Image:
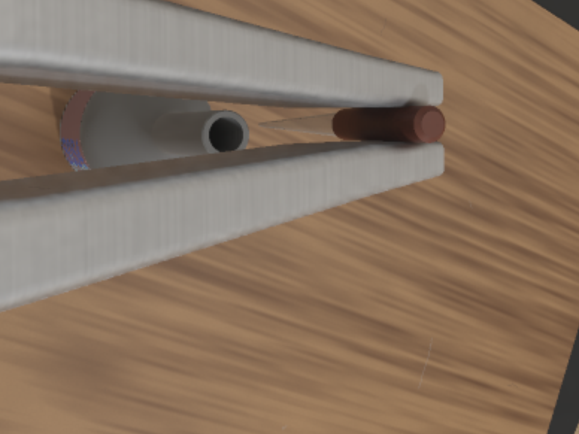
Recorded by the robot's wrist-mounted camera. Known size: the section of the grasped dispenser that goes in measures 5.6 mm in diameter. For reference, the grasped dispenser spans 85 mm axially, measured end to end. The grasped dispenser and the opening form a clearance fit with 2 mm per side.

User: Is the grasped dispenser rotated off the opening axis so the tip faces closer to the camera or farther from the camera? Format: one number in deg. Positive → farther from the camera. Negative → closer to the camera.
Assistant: 1
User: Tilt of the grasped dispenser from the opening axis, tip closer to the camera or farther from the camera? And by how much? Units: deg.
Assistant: farther, 1°
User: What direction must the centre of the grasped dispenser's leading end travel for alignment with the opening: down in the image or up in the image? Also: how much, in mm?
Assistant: down, 2.8 mm
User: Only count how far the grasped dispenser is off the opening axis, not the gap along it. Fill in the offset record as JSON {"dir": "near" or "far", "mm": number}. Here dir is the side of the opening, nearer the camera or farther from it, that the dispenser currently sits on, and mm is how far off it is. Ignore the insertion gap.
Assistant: {"dir": "far", "mm": 9.0}
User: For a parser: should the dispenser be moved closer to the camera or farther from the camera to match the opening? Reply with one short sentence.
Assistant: It should be moved closer to the camera.
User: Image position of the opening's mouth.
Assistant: (226, 134)
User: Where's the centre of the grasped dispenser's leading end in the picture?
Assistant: (260, 124)
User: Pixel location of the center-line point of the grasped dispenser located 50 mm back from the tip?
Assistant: (344, 124)
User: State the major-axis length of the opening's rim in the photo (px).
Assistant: 36 px
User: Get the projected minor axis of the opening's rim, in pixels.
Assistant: 34 px
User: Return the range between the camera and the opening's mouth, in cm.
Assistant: 22.1 cm
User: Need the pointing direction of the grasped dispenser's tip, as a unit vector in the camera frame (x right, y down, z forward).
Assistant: [-0.48, 0.01, 0.87]
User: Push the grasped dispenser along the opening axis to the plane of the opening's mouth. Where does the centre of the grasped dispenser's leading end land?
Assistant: (258, 124)
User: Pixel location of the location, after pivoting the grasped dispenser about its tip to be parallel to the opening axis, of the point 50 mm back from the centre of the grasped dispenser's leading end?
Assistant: (346, 124)
